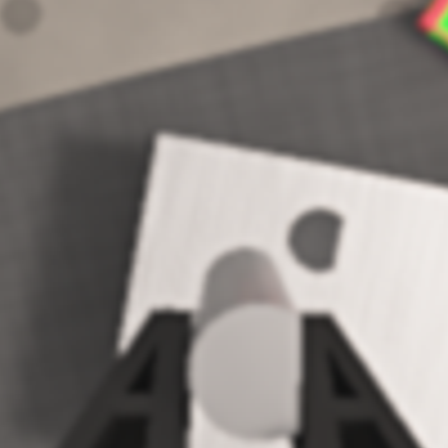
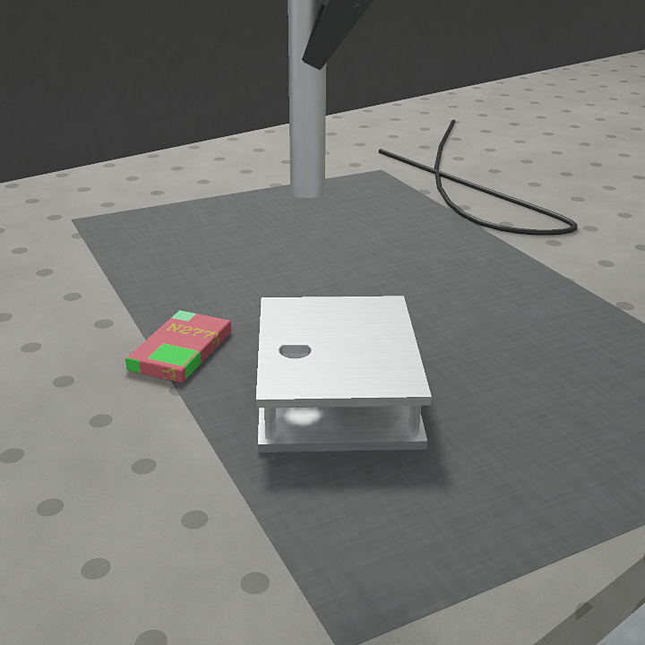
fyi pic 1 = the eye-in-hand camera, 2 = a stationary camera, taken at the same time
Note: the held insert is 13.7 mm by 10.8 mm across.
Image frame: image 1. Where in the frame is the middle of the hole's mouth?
[319, 240]
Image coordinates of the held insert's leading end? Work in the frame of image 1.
[245, 290]
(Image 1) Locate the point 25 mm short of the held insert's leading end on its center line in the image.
[248, 310]
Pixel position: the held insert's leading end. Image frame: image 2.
[307, 191]
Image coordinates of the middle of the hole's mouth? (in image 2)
[295, 350]
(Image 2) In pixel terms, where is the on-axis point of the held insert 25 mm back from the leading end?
[307, 129]
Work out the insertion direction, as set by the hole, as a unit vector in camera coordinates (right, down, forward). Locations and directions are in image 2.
[-0.01, 0.87, 0.49]
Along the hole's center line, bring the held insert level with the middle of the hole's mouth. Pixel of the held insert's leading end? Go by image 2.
[307, 370]
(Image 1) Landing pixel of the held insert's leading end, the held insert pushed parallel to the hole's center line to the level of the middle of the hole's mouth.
[238, 249]
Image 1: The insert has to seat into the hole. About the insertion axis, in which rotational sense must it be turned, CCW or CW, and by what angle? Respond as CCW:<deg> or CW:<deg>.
CW:9
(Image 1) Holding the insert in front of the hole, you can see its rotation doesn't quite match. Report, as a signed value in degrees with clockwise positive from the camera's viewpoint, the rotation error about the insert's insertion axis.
-9 degrees
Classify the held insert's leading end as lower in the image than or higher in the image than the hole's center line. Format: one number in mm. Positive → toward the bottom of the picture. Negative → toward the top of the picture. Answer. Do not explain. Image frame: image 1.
2.0
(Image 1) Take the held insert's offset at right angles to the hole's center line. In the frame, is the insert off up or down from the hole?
down
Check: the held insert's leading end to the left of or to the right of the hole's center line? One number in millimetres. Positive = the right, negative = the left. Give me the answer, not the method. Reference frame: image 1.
-18.3
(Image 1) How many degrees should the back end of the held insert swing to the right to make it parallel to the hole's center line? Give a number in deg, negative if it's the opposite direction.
0
